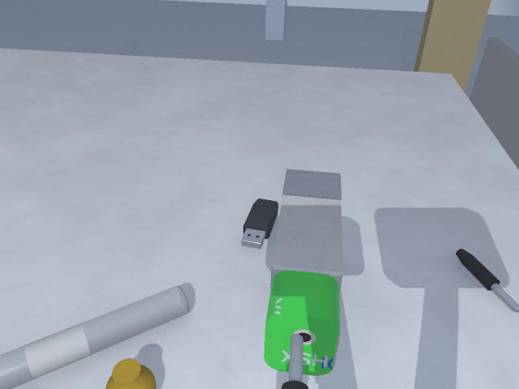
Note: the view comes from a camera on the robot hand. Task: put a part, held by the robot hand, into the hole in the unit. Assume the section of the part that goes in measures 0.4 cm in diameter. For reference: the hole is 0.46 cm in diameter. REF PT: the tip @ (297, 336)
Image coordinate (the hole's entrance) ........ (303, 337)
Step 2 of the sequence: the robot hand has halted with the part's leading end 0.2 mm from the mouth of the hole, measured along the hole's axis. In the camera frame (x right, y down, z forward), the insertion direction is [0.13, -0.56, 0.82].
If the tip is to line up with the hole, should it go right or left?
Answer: right
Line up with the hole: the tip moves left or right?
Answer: right
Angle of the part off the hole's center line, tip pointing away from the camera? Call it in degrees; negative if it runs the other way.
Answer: 0
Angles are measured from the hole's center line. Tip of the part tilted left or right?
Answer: Left
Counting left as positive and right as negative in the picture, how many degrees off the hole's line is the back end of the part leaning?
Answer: -2°
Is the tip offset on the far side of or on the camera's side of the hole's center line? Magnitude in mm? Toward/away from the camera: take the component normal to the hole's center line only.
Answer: 0.1 mm to the camera's side
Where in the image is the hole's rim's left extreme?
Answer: (296, 336)
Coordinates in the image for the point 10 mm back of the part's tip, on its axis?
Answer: (296, 364)
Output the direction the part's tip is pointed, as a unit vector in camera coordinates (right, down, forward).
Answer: [0.10, -0.56, 0.82]
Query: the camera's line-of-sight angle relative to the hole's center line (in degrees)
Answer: 52
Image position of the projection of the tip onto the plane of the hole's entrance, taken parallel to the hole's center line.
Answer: (297, 336)
